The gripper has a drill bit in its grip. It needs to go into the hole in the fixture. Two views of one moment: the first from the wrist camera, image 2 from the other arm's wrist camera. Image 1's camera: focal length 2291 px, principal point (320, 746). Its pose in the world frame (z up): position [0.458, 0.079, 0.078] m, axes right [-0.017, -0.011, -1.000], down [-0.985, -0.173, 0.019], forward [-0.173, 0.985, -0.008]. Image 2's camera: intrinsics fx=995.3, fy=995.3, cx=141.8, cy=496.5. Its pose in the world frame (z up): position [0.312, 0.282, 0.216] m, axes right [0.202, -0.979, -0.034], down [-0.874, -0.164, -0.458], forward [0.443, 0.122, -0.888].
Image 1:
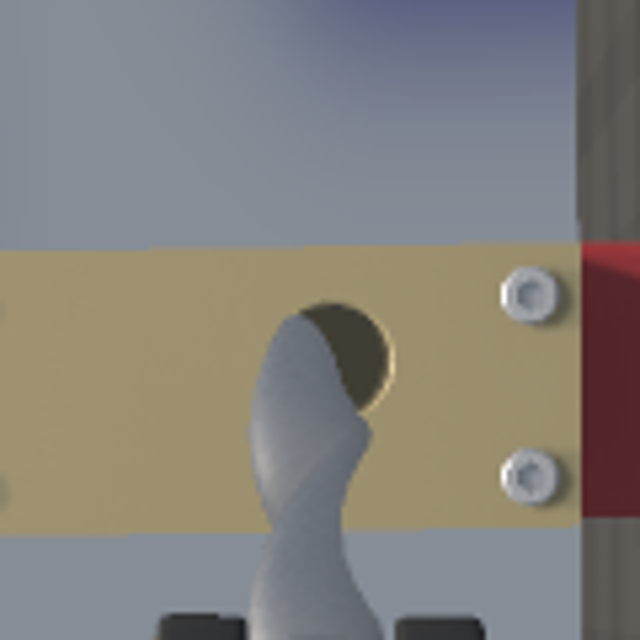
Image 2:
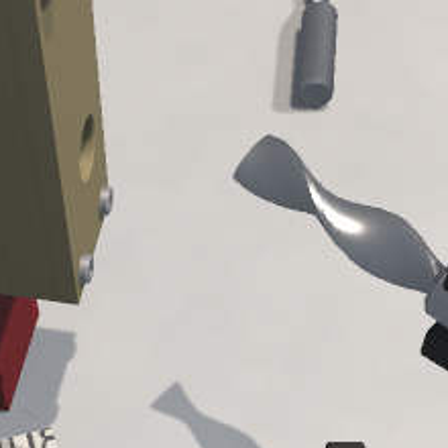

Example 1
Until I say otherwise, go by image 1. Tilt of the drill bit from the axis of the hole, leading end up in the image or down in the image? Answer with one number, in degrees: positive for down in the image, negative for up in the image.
-33.3

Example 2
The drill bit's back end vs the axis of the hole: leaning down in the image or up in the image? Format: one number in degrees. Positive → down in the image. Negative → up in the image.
33.3
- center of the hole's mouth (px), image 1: (334, 361)
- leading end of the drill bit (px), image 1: (308, 363)
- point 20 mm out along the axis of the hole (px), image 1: (338, 363)
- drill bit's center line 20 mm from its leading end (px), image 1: (312, 493)
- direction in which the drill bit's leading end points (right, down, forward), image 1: [-0.02, -0.69, 0.73]
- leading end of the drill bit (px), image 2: (252, 156)
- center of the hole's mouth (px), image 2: (87, 148)
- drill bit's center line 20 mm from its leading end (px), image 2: (333, 211)
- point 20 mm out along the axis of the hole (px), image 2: (187, 161)
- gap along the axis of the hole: 32 mm
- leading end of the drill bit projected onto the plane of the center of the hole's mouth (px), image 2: (86, 136)
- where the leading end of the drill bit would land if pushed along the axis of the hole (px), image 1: (306, 361)
